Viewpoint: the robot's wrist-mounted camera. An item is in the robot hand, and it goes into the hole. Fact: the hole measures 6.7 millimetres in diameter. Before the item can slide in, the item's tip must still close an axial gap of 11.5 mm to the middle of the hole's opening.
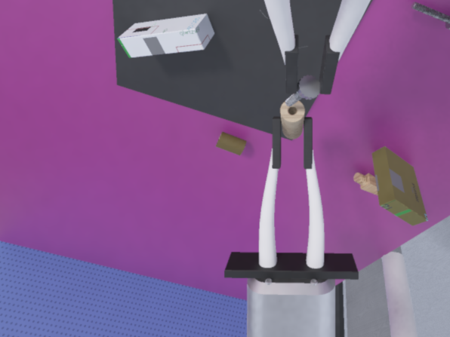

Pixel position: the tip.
(288, 102)

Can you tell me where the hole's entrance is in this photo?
(292, 110)

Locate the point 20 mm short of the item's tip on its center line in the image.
(298, 95)

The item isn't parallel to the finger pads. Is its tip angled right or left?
Left

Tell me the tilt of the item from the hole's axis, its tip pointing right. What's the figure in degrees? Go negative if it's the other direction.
-18.6

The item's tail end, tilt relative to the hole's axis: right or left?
Right

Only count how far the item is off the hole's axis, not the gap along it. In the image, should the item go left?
No

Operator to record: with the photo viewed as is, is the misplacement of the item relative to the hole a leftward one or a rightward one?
Leftward

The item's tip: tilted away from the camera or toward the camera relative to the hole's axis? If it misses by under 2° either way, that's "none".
Away

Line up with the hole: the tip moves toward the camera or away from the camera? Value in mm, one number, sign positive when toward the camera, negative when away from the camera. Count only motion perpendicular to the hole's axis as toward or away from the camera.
1.6

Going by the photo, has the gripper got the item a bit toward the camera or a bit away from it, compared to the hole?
A bit away from the camera, 1.6 mm.
